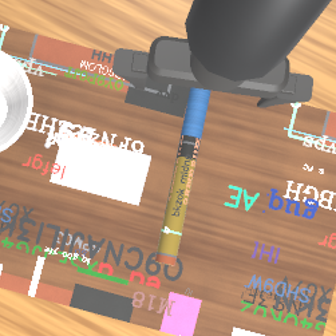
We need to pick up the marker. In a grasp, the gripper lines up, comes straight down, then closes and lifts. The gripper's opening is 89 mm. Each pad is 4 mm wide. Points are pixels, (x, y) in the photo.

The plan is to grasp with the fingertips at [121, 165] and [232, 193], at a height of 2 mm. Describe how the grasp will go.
It's held firmly, and lifts cleanly.
